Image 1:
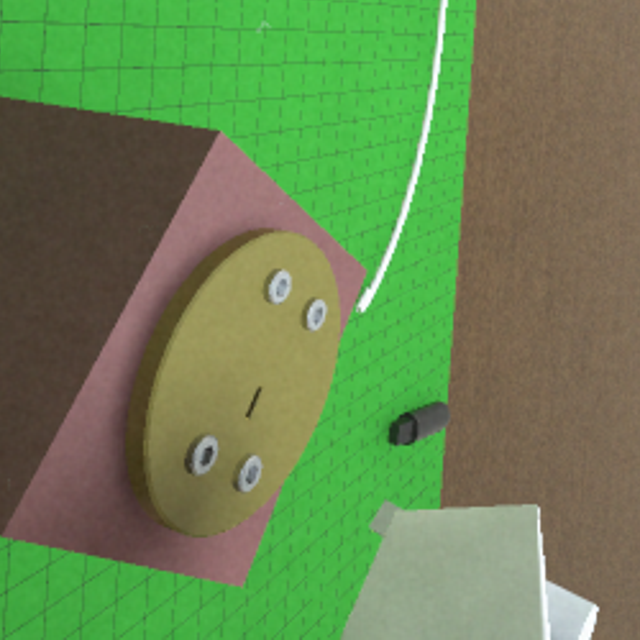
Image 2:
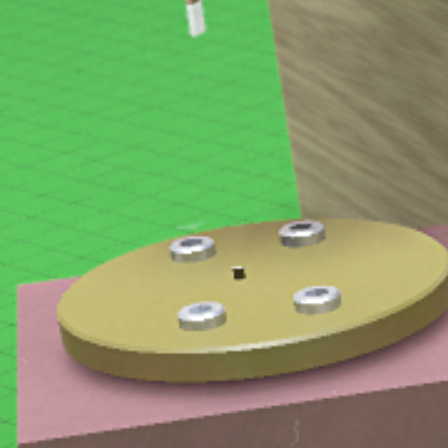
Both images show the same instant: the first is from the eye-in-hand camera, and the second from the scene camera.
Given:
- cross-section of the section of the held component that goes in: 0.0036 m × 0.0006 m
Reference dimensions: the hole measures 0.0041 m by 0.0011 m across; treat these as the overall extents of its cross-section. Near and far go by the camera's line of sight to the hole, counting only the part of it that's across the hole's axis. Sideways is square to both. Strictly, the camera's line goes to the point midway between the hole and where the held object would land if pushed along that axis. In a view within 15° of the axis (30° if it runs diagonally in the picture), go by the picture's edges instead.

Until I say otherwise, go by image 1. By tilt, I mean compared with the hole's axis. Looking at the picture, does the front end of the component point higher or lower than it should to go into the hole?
higher
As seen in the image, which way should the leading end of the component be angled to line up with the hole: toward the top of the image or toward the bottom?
bottom
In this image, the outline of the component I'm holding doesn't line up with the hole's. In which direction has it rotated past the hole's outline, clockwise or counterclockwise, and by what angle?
Clockwise, 16°.
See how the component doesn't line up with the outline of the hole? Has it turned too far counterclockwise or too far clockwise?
clockwise
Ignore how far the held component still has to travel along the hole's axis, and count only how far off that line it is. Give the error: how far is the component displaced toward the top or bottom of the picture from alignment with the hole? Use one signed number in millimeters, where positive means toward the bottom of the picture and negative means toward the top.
+8 mm
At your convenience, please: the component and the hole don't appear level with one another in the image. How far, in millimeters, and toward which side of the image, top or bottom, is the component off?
Toward the bottom, 8 mm
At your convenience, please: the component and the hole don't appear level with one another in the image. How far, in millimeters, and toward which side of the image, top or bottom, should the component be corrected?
Toward the top, 8 mm
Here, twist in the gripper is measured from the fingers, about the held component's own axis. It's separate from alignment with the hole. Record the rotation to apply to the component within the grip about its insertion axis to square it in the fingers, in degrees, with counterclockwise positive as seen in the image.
-15°
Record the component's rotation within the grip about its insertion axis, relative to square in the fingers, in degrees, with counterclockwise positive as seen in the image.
+15°
